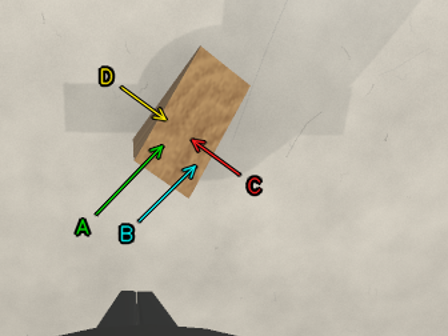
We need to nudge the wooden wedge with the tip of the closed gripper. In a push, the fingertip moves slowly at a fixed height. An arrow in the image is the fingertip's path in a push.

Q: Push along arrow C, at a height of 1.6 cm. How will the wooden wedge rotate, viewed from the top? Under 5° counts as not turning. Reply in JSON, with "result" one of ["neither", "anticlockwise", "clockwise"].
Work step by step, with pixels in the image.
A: The push goes from (239, 174) to (192, 140).
In the image, it goes mostly left.
The center of mass is at (182, 131).
The push's line passes through the center of mass.
Pushing left, through the center of mass, slides it with almost no turn.
Answer: {"result": "neither"}
